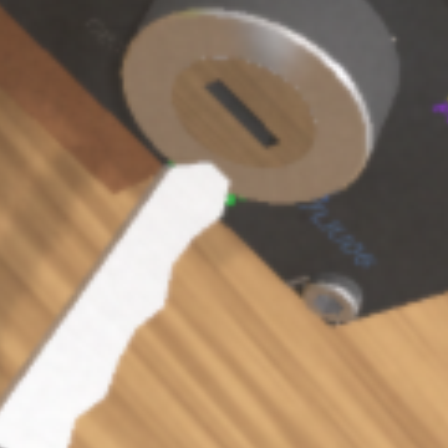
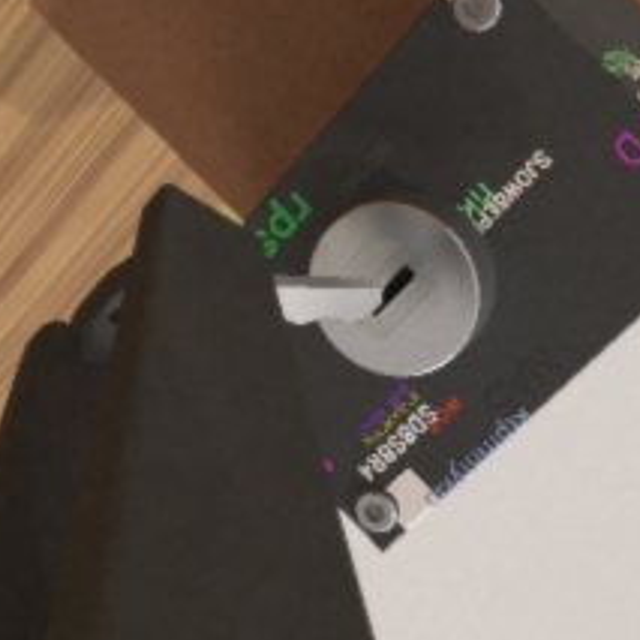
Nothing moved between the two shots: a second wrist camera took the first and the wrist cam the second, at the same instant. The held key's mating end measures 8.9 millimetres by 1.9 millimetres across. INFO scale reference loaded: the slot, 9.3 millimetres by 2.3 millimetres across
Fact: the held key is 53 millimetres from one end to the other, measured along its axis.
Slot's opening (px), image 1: (242, 114)
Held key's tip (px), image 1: (215, 172)
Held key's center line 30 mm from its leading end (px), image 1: (38, 425)
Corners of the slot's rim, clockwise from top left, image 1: (203, 85), (219, 78), (282, 141), (265, 148)
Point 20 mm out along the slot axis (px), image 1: (168, 267)
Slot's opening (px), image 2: (390, 291)
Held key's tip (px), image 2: (371, 304)
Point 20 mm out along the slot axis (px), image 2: (339, 328)
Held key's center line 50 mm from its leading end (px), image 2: (112, 302)
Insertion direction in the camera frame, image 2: [0.45, -0.23, 0.86]
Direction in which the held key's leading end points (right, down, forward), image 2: [0.67, 0.02, 0.74]
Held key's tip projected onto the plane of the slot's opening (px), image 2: (389, 291)
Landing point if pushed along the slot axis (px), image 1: (242, 115)

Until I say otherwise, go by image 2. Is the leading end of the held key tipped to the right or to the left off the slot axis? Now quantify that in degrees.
Right, 17°

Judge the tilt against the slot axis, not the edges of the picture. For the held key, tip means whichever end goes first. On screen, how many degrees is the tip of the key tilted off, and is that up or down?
12°, down

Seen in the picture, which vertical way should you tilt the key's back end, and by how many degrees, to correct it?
Down, 12°
